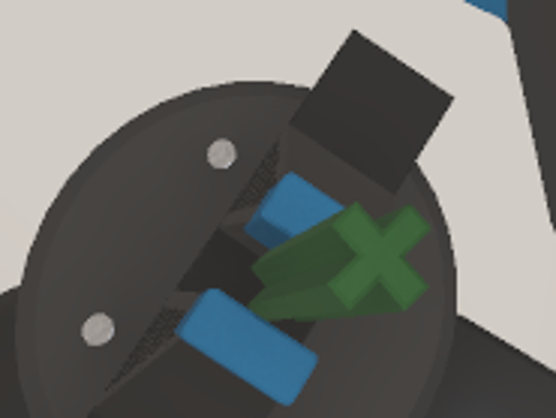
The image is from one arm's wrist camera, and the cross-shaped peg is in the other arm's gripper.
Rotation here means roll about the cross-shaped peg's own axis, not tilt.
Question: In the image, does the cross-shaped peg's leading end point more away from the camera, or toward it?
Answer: toward

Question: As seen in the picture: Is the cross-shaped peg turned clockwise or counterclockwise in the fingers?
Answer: clockwise
